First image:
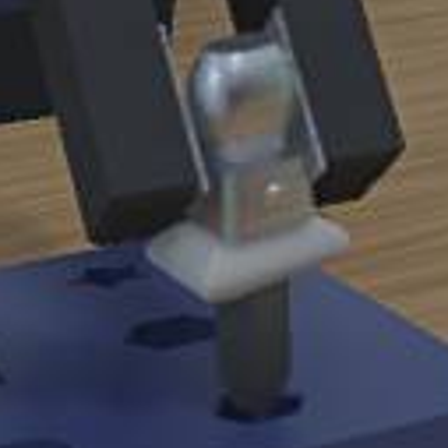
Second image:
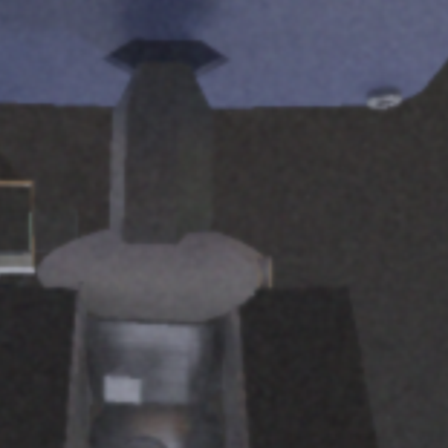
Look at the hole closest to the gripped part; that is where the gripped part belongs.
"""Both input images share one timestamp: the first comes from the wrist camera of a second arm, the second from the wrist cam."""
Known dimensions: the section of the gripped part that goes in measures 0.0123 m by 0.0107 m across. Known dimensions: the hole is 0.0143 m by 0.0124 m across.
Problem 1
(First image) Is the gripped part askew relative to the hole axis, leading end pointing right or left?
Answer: Left
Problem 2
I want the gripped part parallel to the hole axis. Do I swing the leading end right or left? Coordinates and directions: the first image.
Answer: Right
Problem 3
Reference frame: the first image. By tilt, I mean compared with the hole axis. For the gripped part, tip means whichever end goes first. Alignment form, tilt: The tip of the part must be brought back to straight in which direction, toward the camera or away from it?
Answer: The tip must be brought back 10.4° toward the camera.
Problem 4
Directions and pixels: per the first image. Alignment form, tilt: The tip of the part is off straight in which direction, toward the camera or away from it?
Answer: The tip is off straight by 10.4° away from the camera.
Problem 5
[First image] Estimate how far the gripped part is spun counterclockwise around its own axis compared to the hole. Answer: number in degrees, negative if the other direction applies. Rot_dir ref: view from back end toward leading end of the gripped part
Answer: 12.4
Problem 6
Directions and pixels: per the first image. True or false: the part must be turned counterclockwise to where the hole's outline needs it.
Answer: False
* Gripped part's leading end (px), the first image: [255, 400]
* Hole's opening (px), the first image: [257, 404]
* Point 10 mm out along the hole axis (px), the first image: [251, 342]
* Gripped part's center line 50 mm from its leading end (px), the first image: [241, 83]
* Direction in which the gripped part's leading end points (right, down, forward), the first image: [0.02, 0.87, 0.48]
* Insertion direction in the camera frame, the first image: [0.09, 0.94, 0.32]
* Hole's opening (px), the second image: [166, 60]
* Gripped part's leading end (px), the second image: [163, 65]
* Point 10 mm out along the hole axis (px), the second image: [165, 137]
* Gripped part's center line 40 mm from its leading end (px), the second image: [157, 388]
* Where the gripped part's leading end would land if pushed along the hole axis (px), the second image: [163, 59]
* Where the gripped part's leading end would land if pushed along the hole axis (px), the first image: [255, 405]
